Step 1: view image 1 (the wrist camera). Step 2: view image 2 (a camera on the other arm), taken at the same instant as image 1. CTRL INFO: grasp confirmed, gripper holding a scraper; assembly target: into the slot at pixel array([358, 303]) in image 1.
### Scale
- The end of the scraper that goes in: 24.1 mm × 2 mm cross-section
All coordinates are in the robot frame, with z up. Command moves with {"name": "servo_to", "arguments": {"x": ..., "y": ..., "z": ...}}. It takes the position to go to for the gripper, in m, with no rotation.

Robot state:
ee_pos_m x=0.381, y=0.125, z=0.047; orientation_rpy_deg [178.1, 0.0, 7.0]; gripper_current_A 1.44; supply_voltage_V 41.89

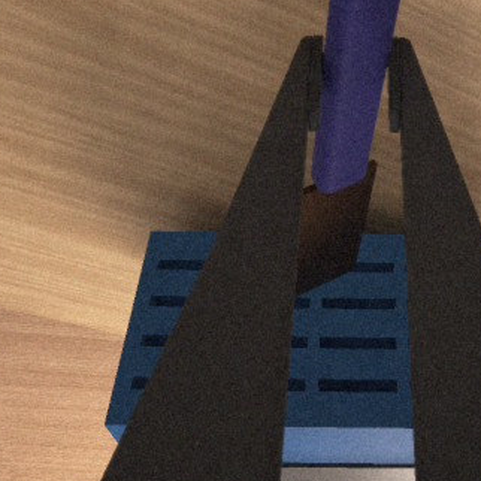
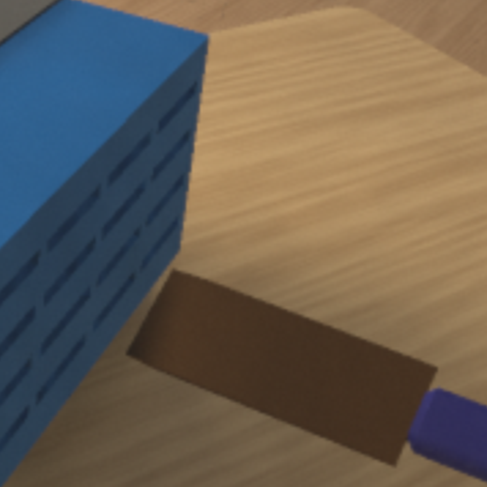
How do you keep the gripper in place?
{"name": "servo_to", "arguments": {"x": 0.381, "y": 0.125, "z": 0.047}}
